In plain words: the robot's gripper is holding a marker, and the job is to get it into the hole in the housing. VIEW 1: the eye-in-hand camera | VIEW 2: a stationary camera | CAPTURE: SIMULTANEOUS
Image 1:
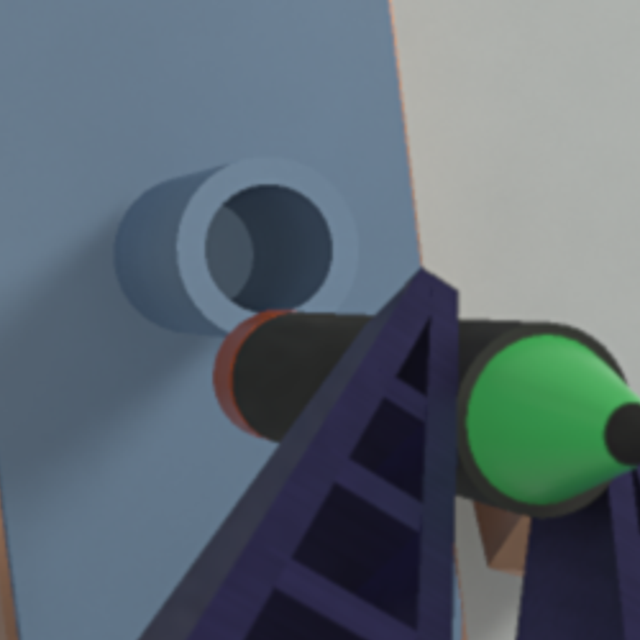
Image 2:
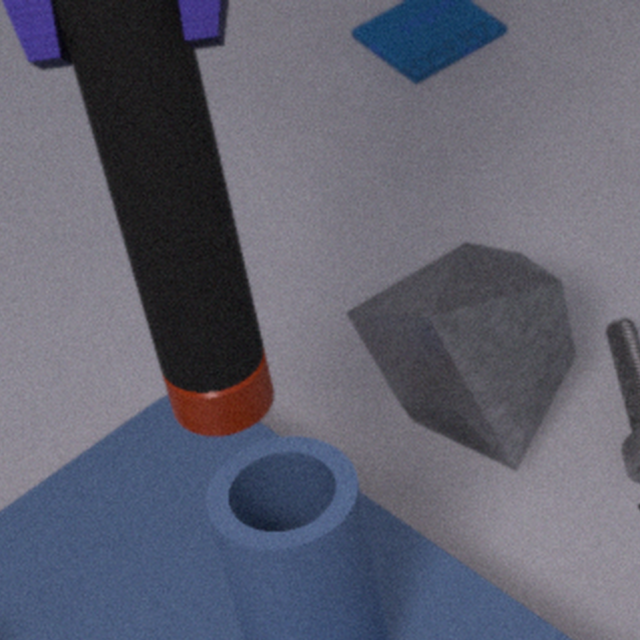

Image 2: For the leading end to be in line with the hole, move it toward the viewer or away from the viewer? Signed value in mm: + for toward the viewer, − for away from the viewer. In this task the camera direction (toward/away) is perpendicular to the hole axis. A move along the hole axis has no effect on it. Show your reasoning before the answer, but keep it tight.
Image 2: leading end at [224, 404], hole at [282, 491]
Image 1: leading end at [274, 374], hole at [269, 249]
Let g be the gap along the axis, d the offset away from image 2's camera, and s the offset to the right in image 2
s ≈ -5.0 mm
In image 2 it looks 14.3 mm out along the axis: 0.7 g + 0.72 d + 0.01 s = 14.3
In image 1 it looks 14.6 mm across the axis (down is positive): 0.88 d - 0.48 s = 14.6
Solving: g = 6.2 mm, d = 13.9 mm
Answer: 13.9

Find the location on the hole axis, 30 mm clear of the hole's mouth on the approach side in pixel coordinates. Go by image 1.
[346, 243]

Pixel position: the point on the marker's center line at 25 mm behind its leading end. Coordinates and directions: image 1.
[339, 385]

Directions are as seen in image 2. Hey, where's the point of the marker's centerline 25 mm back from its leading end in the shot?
[190, 273]

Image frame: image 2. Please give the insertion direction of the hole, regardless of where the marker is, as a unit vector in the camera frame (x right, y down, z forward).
[0.08, 0.64, 0.77]

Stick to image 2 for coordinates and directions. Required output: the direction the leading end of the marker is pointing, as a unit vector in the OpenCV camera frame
[0.08, 0.64, 0.77]

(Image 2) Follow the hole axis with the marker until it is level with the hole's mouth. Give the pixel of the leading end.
[232, 434]

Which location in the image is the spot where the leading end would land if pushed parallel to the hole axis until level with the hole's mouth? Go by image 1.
[260, 372]

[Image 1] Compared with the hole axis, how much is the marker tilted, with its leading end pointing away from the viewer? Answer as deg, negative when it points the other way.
0
